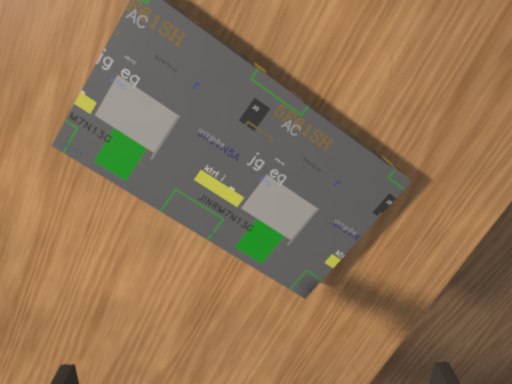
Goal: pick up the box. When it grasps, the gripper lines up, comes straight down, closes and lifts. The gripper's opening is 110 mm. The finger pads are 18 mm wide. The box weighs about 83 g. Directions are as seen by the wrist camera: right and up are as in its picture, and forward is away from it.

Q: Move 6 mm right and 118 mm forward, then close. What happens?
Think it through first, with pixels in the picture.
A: Open fingertips: (173, 293) and (358, 292)
Their height above the table: 14 mm
Way in: clear.
The fingers overlap it by 10 mm from their tips.
They meet a corner or a slope.
That's too steep for friction to hold.
Answer: It slips out as the fingers close.

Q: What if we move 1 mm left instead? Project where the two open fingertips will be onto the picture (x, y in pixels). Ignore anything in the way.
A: (78, 383) and (425, 381)

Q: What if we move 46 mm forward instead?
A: (125, 334) and (384, 333)
